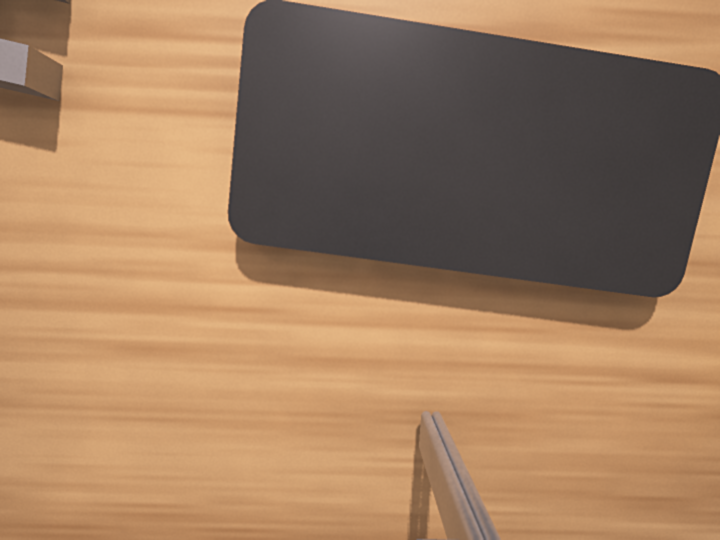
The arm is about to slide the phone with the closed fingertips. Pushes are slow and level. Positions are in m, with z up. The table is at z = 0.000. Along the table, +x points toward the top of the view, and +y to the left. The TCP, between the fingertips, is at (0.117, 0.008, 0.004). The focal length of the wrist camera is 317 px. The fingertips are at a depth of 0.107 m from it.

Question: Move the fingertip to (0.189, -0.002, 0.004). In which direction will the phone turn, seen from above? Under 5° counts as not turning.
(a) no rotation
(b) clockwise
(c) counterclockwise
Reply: a
